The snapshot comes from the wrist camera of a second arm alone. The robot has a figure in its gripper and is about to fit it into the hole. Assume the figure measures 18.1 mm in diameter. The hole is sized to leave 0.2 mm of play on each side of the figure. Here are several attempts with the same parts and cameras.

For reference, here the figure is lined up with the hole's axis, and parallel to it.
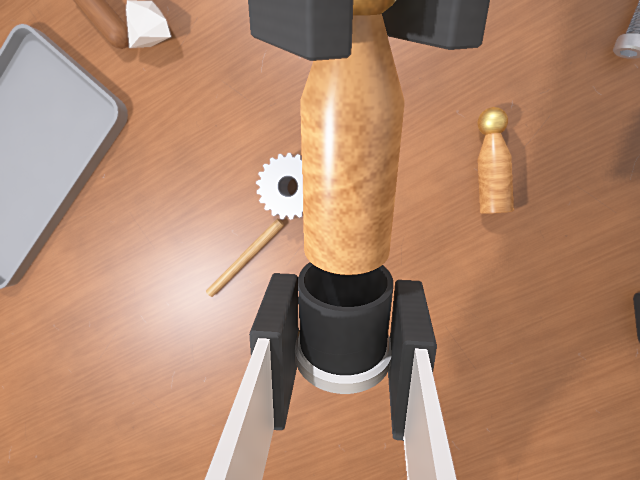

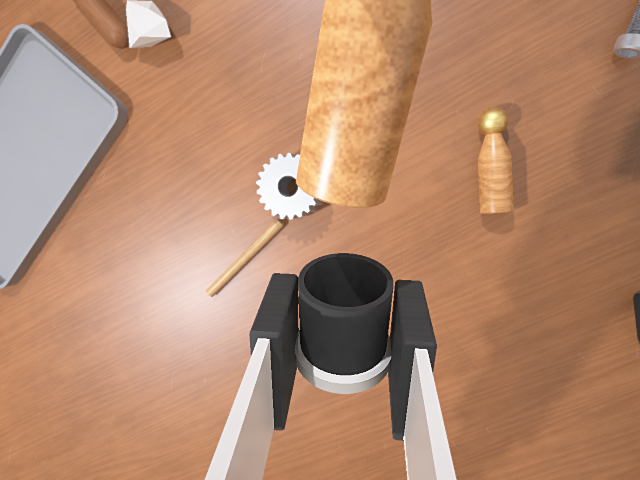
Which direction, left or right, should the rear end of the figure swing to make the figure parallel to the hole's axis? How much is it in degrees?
10° left
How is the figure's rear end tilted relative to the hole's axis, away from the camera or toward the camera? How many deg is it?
6° away

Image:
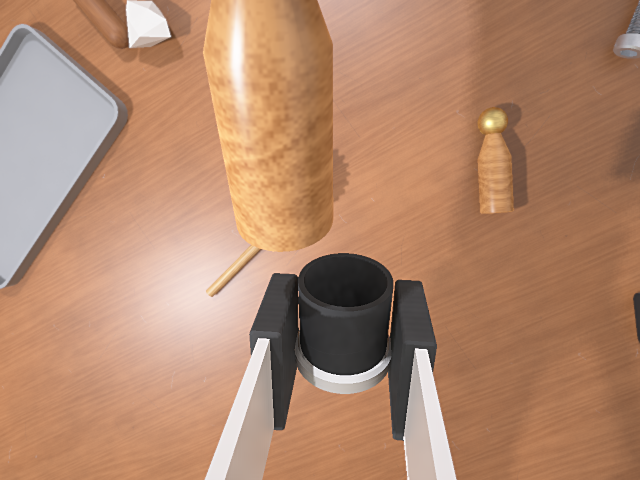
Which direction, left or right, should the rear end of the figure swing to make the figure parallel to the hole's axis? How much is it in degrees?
1° right
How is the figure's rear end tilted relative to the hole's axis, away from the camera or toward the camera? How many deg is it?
9° toward

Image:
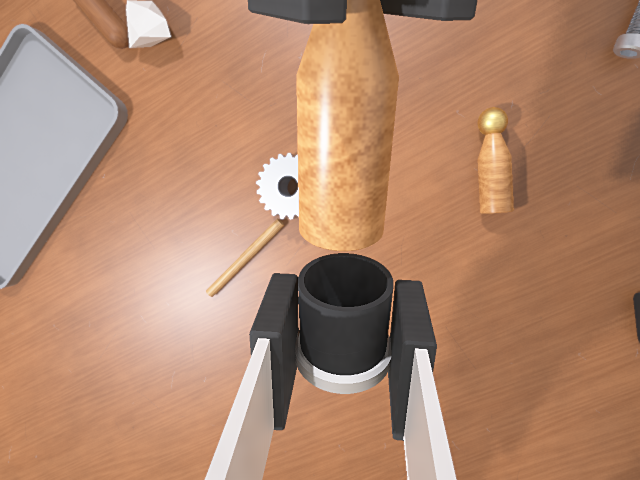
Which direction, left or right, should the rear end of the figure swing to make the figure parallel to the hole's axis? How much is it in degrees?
1° left
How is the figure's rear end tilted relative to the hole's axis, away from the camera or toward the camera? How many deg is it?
1° away

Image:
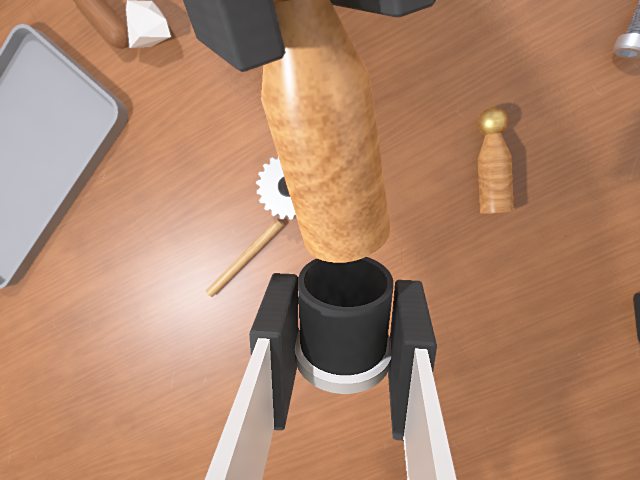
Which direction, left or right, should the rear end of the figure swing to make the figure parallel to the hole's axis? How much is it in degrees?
11° right
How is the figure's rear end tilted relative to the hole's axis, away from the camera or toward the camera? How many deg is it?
8° toward

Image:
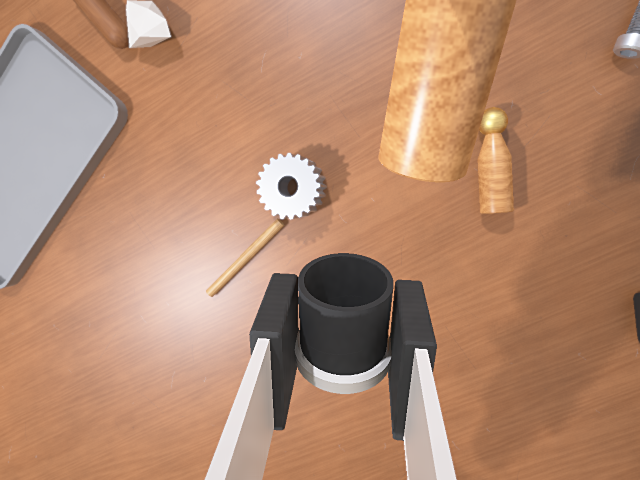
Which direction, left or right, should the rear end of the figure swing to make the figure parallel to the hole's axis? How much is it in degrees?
5° left
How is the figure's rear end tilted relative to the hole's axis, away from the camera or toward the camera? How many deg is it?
2° away

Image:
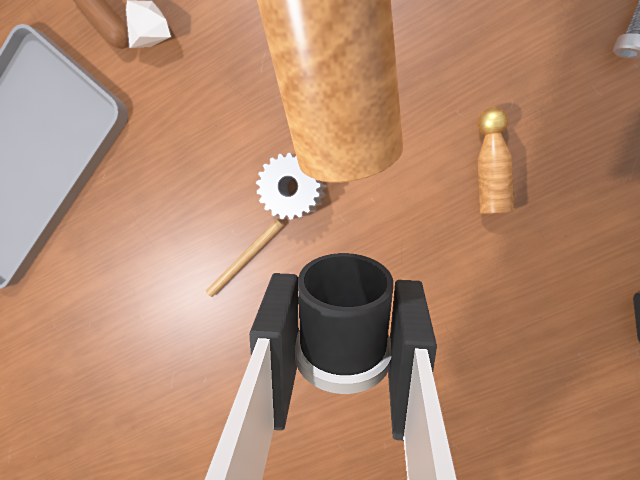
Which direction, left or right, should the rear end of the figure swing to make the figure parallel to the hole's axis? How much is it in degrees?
11° right
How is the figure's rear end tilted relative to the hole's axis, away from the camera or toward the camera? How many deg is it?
6° toward

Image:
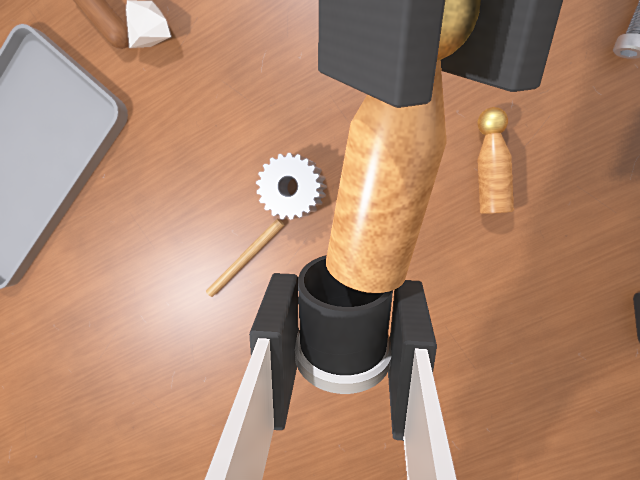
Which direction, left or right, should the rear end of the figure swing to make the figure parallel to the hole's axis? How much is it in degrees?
8° left
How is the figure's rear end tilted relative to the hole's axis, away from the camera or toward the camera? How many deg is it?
2° away
